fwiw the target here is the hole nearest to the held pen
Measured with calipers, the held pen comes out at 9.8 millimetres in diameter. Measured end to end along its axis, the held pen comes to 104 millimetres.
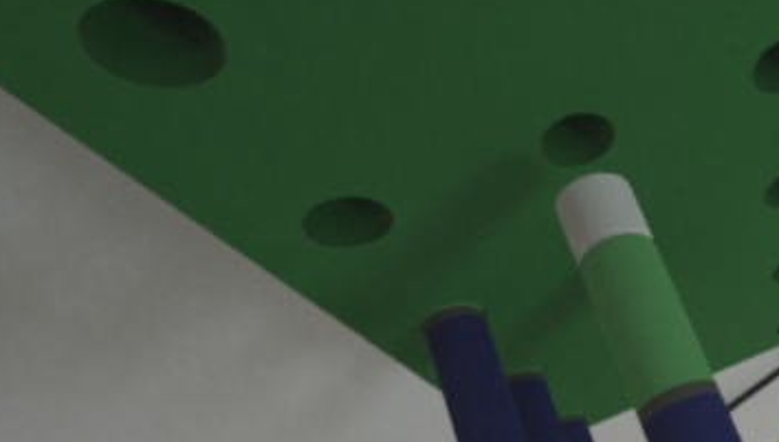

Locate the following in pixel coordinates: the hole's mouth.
[578, 140]
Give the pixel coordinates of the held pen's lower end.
[591, 193]
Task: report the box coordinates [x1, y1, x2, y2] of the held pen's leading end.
[561, 172, 620, 212]
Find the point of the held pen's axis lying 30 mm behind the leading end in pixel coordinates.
[674, 393]
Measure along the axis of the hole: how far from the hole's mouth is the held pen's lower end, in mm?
11.0 mm
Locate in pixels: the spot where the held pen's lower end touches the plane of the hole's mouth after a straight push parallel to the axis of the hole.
[565, 130]
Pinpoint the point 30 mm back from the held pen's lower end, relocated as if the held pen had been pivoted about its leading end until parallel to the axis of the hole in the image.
[674, 393]
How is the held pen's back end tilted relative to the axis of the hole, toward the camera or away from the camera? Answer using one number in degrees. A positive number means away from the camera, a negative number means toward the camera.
0
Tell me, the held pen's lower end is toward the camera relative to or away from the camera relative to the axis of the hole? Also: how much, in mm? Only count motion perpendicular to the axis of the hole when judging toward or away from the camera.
Toward, 2.8 mm
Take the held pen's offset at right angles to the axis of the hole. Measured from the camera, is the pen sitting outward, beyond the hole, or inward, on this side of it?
Inward
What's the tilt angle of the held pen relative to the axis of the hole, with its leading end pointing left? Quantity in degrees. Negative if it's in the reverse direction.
0
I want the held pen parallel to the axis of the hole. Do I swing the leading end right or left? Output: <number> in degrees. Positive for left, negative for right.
0
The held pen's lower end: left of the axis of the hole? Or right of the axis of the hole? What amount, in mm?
Left, 1.1 mm
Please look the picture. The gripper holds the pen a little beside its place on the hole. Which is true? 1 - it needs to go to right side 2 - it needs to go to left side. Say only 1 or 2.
1
